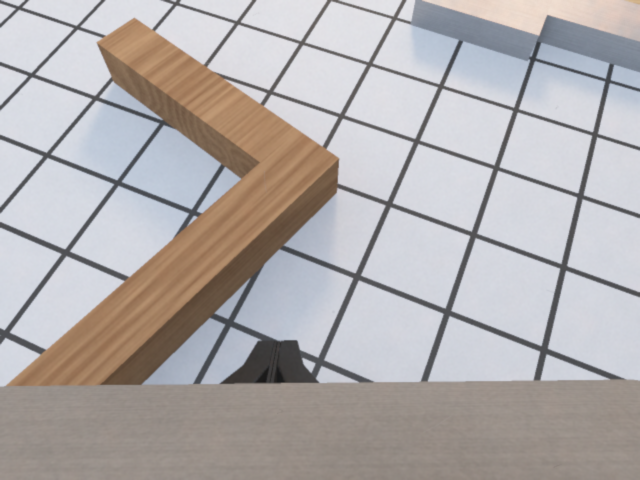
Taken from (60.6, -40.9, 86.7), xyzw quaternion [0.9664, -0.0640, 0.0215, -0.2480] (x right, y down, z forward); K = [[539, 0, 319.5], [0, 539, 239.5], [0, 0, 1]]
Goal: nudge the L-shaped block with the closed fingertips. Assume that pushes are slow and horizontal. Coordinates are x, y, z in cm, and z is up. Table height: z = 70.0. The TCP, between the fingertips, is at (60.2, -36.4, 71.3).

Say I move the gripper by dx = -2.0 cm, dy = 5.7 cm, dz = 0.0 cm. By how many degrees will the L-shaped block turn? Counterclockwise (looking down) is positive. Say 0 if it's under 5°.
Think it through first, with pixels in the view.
The push goes from (278, 365) to (201, 207).
In the view, it goes mostly up.
The center of mass is at (195, 196). Projected to the push's height, it's at (194, 191).
The push's line passes through the center of mass.
Pushing up, through the center of mass, slides it with almost no turn.
Answer: 0

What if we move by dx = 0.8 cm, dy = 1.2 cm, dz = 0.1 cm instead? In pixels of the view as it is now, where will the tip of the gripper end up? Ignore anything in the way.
(300, 321)

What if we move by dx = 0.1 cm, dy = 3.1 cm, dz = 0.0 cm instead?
(270, 269)
